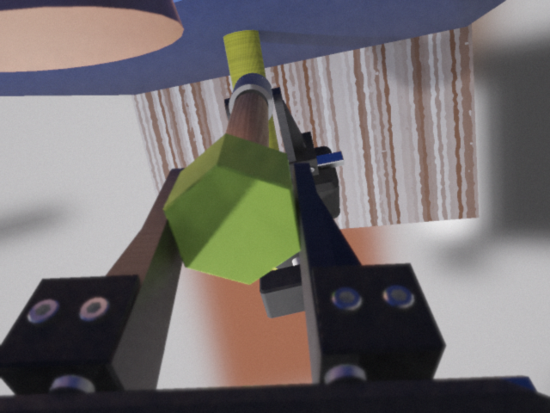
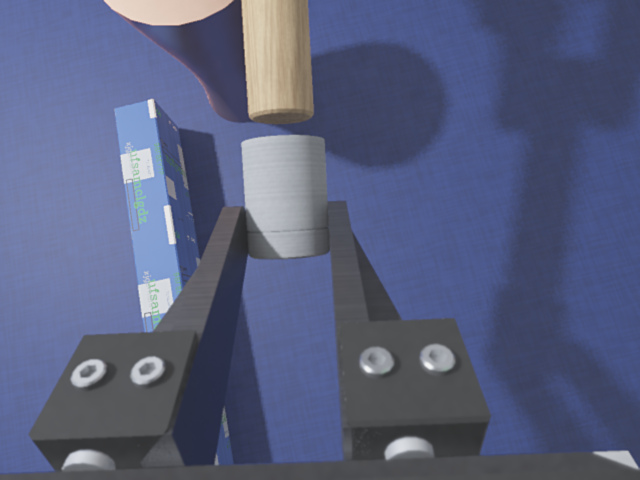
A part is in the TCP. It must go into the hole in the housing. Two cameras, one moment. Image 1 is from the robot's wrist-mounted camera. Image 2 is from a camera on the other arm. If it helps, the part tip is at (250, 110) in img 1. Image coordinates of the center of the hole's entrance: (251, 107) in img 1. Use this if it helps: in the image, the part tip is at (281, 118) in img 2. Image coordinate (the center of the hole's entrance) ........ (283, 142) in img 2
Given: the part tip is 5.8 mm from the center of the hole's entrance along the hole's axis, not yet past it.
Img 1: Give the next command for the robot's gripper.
It's lined up and straight, so guide it straight in.
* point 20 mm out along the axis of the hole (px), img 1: (249, 119)
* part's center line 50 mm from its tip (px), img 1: (245, 150)
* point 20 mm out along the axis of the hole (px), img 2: (278, 60)
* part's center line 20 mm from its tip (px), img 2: (277, 36)
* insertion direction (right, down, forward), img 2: [0.05, 1.00, 0.07]
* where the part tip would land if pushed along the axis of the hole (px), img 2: (283, 142)
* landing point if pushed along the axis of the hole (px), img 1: (251, 107)
